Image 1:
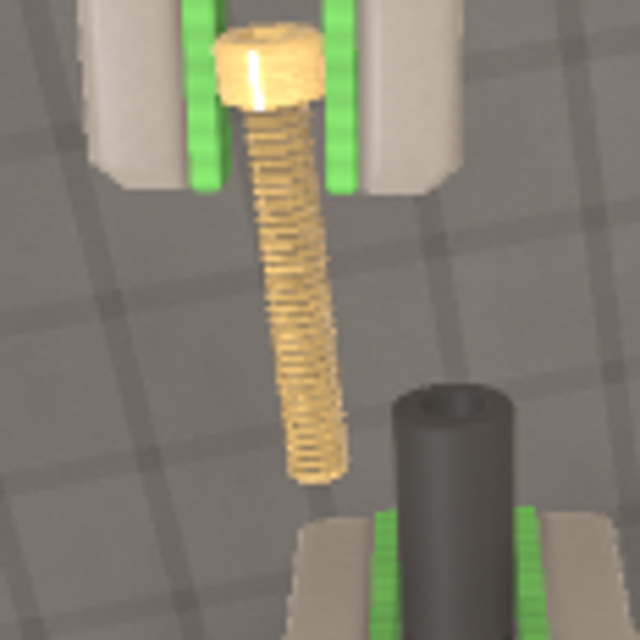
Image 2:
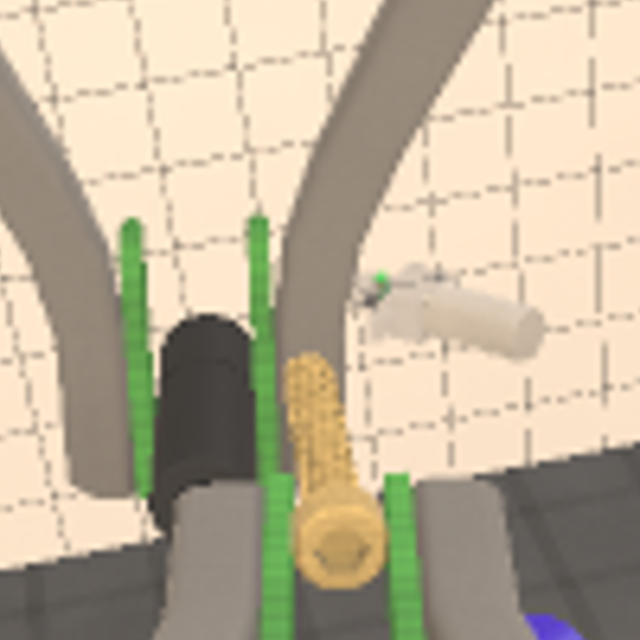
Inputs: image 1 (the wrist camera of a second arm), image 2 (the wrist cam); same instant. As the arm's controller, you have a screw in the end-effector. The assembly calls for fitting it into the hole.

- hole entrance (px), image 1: [453, 403]
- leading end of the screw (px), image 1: [319, 469]
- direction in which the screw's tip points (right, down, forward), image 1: [0.05, 0.88, 0.48]
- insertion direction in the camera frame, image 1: [0.01, 0.90, 0.43]
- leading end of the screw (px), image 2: [308, 376]
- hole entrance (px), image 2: [203, 507]
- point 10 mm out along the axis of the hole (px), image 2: [201, 562]
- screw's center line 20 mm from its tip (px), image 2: [326, 470]
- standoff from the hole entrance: 0.3 mm
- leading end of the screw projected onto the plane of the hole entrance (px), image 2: [308, 375]
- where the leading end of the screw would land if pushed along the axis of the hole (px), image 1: [319, 472]
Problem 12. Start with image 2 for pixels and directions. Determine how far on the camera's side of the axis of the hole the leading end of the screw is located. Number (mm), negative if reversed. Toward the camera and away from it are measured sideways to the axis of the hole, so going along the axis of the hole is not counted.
14.6
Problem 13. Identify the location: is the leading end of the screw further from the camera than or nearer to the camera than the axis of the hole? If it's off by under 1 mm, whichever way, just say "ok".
nearer
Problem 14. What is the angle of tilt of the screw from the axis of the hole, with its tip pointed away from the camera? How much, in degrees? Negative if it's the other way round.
3
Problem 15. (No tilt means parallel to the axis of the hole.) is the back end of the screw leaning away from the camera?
no
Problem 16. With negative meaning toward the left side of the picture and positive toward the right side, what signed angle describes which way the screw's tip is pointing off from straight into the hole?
-2°
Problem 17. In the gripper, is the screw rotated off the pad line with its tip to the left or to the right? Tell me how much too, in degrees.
5° left
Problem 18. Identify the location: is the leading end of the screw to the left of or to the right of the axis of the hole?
right
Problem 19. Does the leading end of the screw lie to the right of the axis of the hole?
yes
